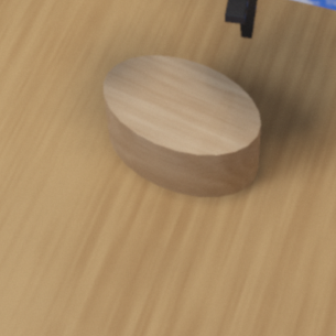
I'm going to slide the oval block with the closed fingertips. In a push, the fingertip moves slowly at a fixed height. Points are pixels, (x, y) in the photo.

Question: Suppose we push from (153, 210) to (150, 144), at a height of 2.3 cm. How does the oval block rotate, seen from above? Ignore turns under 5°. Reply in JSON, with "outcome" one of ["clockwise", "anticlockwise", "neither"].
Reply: {"outcome": "clockwise"}
